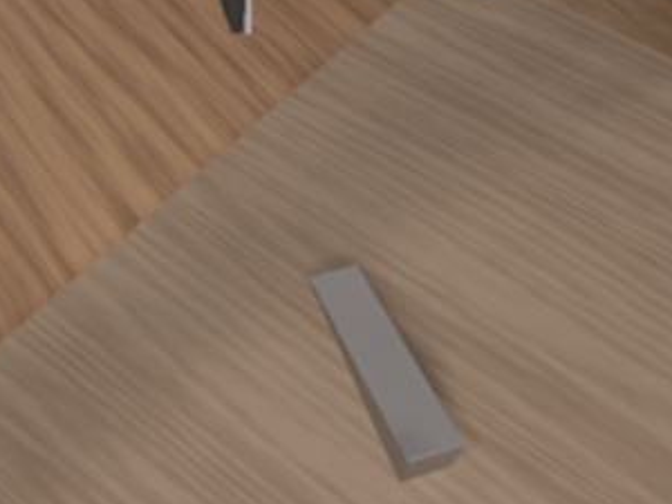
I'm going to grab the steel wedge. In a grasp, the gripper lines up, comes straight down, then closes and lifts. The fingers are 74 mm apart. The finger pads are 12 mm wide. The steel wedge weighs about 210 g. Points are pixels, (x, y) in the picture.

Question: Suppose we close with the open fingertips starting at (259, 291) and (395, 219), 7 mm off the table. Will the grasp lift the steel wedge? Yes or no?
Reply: No
